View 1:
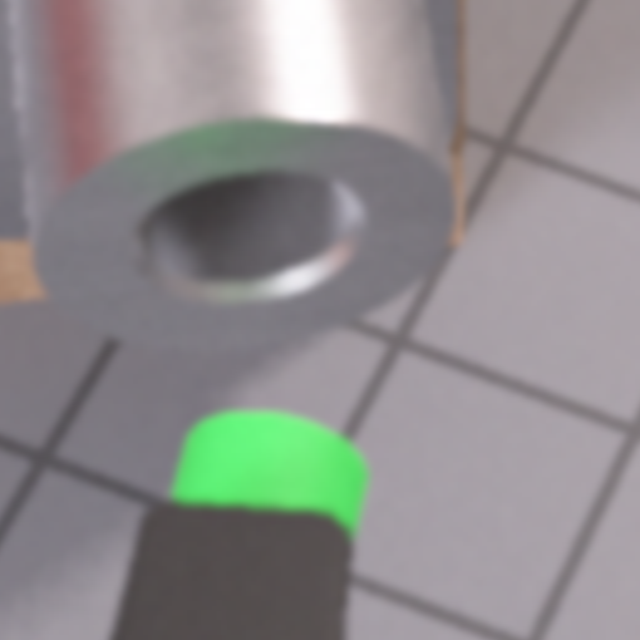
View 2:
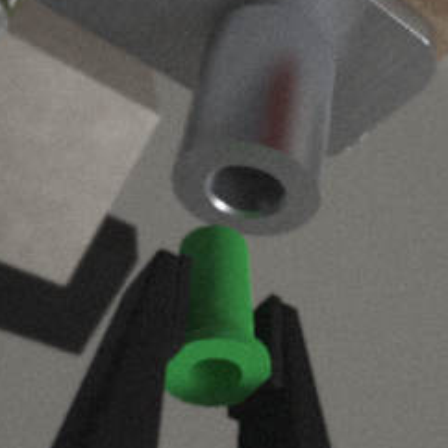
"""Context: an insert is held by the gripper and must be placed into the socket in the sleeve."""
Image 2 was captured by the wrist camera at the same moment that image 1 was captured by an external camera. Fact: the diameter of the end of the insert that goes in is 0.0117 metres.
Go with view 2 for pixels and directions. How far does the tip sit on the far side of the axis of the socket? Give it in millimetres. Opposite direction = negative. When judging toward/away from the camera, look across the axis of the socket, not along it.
-1.4
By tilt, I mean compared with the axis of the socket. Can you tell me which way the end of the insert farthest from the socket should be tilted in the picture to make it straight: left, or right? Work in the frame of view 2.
Left
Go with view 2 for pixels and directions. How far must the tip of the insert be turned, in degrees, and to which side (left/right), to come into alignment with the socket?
8 degrees, right
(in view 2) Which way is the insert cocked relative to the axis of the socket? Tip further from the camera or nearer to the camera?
Further
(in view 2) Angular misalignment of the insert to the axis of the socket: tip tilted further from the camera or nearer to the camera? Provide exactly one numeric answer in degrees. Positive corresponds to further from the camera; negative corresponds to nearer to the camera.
16
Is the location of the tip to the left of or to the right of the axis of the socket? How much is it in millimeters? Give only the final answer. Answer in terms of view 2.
Left, 3.5 mm
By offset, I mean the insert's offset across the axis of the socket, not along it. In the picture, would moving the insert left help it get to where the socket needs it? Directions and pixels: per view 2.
No
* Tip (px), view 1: (277, 462)
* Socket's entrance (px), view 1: (248, 237)
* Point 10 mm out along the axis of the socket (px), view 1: (265, 369)
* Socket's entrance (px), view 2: (245, 193)
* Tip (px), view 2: (213, 251)
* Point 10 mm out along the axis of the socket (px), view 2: (237, 237)
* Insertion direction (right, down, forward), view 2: [0.10, -0.86, 0.51]
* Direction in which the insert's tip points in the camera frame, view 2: [-0.10, -0.71, 0.70]
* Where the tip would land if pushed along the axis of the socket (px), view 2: (227, 184)
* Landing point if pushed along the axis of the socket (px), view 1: (252, 268)
